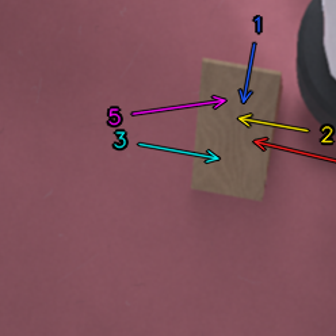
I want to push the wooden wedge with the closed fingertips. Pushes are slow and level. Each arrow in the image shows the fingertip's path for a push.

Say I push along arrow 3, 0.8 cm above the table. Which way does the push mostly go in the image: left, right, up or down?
right

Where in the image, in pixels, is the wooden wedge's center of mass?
[238, 117]

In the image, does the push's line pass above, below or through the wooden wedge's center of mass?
Below it

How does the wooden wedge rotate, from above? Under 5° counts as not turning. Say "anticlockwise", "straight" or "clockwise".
anticlockwise
